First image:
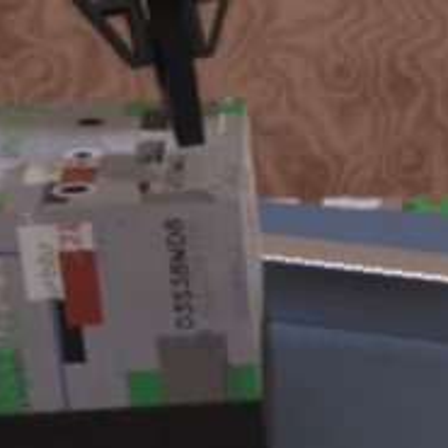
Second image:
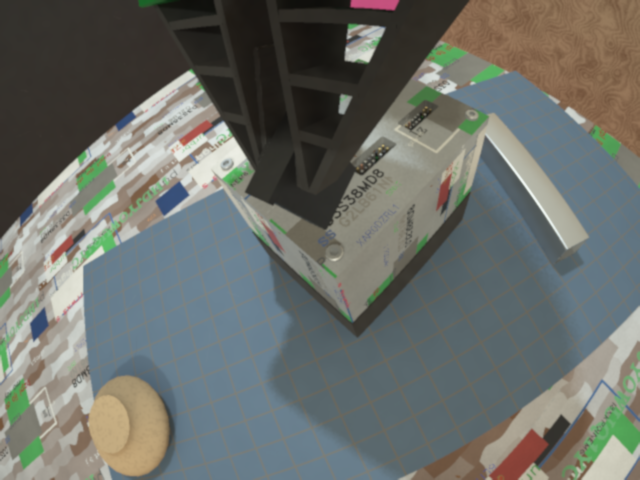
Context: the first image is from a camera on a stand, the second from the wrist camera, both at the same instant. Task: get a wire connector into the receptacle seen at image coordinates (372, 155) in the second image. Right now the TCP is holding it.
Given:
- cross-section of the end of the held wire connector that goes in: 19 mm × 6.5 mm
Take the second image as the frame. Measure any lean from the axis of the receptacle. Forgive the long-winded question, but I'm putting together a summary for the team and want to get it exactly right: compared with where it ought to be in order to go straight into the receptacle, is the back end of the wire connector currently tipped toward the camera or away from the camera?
Toward

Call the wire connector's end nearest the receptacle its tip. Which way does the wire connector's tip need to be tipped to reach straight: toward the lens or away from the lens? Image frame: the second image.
Toward the lens, by 14°.

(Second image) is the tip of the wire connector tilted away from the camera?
yes

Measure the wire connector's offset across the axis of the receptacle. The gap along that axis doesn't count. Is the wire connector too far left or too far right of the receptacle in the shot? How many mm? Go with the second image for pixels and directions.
Left, 14.2 mm

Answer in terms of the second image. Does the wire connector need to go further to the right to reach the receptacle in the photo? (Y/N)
Y

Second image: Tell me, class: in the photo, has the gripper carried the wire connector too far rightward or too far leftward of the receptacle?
It has carried it too far leftward.

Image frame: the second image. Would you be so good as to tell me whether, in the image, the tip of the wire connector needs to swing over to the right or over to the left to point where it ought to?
It needs to swing 16° over to the left.

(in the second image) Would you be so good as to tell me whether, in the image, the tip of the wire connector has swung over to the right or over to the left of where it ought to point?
It has swung 16° over to the right.

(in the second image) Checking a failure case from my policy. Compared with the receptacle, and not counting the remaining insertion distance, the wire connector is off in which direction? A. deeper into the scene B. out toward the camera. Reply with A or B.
B

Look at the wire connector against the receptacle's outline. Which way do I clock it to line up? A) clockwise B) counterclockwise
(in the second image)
A
